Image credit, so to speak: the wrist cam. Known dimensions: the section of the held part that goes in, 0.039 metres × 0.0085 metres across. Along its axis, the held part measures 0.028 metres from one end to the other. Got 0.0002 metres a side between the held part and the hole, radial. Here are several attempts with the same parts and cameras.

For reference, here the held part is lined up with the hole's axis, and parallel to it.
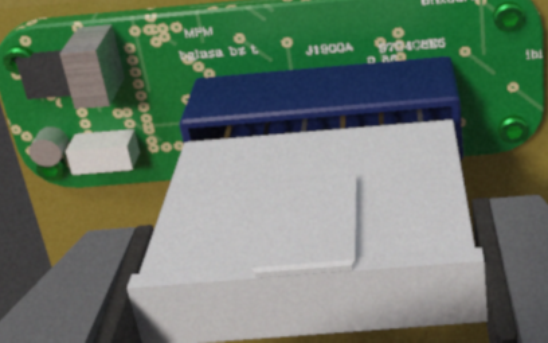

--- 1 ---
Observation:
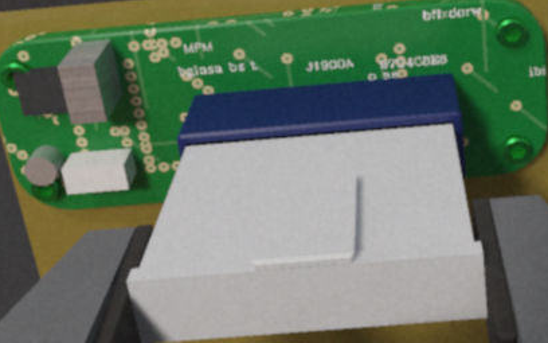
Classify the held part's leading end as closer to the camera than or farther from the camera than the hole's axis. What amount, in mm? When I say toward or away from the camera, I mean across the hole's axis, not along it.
0.0 mm

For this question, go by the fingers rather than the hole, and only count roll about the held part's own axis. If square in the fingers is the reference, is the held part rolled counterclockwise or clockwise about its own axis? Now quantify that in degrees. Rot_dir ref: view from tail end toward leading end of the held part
0°

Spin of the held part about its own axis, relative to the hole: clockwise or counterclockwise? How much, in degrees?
0°

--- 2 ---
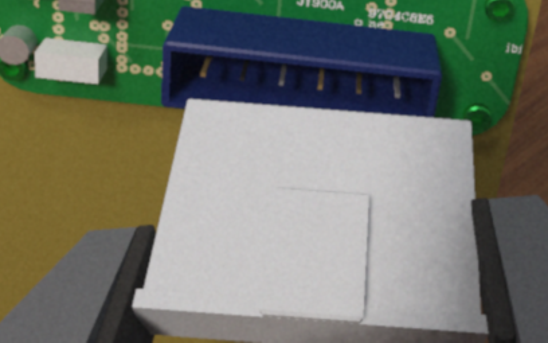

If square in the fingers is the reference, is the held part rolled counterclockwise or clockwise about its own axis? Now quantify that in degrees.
9° clockwise

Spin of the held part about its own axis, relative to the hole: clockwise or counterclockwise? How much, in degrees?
3° counterclockwise

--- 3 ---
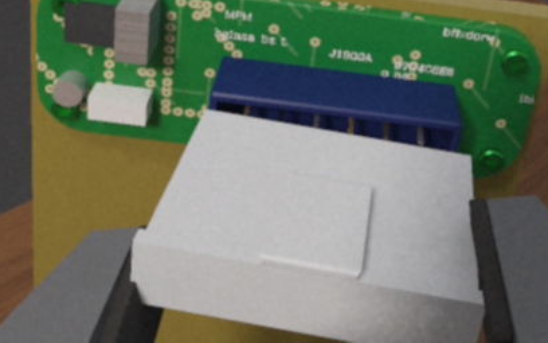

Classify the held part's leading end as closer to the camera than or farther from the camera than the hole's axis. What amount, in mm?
7.0 mm closer

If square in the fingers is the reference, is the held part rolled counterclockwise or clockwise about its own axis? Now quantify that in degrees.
14° clockwise

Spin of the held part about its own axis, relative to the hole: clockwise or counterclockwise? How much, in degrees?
0°

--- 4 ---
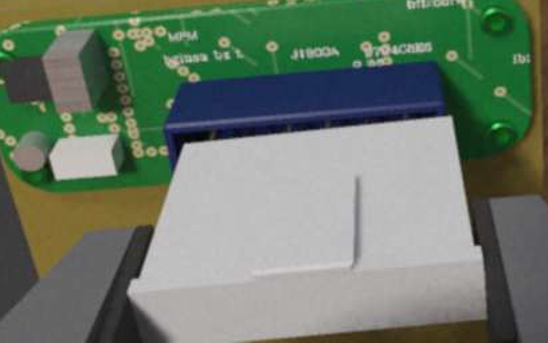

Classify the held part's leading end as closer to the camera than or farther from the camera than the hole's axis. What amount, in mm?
0.5 mm closer

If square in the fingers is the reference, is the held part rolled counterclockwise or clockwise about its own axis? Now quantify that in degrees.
1° counterclockwise

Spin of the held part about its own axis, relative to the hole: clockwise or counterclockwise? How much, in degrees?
1° counterclockwise
